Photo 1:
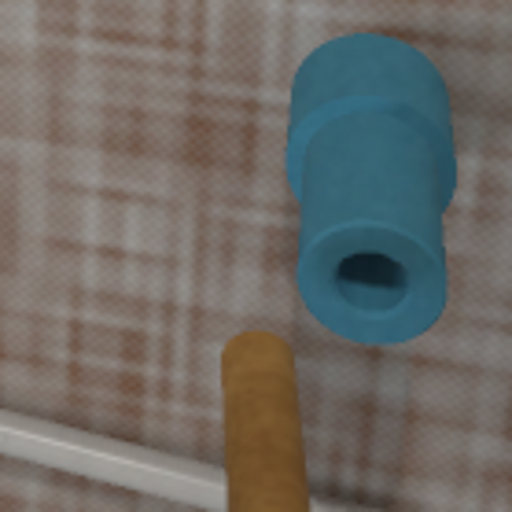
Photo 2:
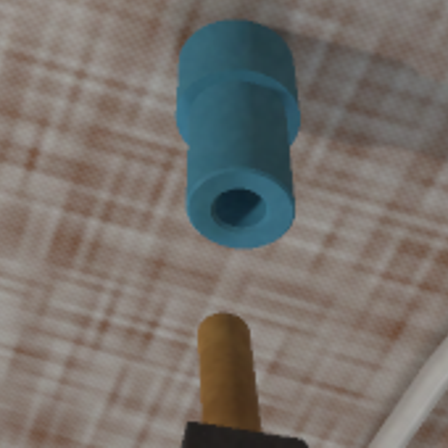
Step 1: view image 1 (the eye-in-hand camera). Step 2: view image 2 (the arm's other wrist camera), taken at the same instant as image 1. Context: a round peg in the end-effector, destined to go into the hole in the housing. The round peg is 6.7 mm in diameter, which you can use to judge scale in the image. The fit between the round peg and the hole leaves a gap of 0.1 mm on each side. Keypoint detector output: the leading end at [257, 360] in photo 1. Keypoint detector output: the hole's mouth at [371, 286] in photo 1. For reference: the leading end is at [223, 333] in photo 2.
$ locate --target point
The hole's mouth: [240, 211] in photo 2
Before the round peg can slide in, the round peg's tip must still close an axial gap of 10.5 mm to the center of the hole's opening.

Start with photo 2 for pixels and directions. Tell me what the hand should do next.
Tilt the round peg's rear end 4 deg left and 7 deg away from the camera, pivoting on its leading end. Move the round peg 2.5 mm right and 10.0 mm toward the camera. Then guide it straight in.
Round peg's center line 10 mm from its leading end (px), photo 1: [265, 457]
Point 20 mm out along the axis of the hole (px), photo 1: [373, 462]
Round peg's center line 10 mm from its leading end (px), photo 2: [229, 403]
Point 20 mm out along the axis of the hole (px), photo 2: [244, 349]
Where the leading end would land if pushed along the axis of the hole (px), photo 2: [223, 265]
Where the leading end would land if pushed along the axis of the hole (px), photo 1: [265, 276]
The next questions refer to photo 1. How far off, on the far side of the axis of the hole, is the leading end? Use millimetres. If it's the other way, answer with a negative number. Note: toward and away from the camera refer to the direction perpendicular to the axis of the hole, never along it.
0.5
